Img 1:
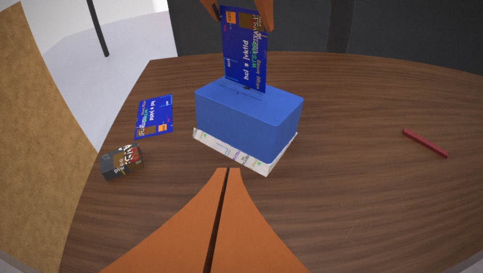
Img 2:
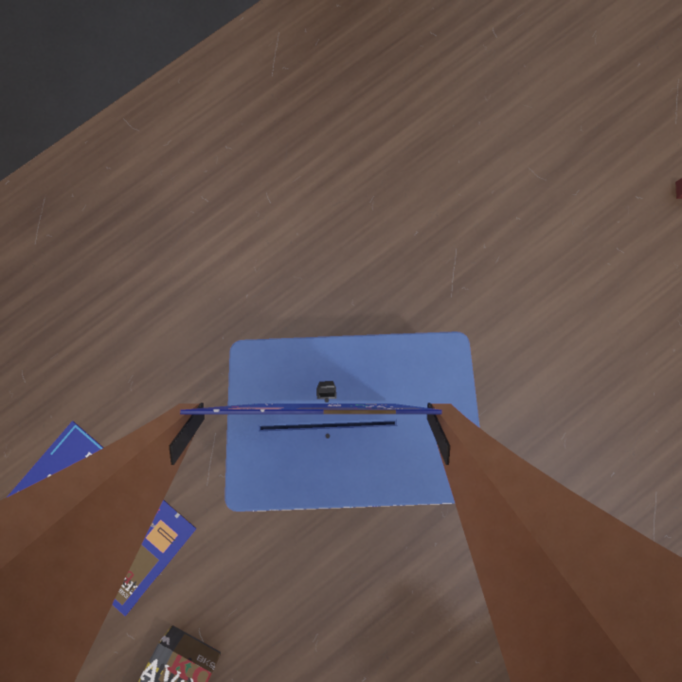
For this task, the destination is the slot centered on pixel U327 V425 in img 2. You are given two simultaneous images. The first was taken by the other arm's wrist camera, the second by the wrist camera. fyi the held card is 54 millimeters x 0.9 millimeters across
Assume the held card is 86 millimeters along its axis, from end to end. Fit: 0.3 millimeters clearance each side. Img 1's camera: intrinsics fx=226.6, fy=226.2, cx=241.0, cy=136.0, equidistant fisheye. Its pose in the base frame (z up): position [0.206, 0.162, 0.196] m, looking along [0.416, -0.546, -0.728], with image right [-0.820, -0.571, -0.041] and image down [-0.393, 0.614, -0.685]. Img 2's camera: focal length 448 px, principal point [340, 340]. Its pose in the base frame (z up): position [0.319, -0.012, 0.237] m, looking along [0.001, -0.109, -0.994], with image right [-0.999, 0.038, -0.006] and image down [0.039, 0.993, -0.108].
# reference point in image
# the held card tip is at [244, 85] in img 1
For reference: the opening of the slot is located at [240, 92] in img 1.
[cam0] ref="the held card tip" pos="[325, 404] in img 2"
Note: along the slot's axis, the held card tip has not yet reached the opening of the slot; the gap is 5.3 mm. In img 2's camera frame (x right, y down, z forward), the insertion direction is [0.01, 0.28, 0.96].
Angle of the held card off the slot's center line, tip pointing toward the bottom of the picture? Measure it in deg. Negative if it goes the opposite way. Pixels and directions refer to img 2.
-9.0

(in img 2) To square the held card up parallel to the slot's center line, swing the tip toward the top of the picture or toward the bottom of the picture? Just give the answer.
Down

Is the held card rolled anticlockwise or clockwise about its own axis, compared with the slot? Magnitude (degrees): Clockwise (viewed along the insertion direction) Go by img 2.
Clockwise, 2.2°

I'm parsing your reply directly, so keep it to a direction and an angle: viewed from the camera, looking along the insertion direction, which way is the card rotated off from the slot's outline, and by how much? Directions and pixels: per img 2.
clockwise 2.2°
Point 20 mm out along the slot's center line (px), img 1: [241, 75]
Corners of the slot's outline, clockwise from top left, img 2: [261, 425], [393, 420], [393, 424], [261, 429]
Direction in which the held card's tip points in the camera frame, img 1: [0.03, 0.69, 0.72]
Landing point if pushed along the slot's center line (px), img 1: [243, 89]
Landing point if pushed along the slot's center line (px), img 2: [326, 406]
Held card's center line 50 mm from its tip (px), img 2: [319, 407]

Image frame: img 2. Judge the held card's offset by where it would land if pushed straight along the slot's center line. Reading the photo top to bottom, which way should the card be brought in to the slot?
Toward the bottom
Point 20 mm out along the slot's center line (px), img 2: [325, 419]
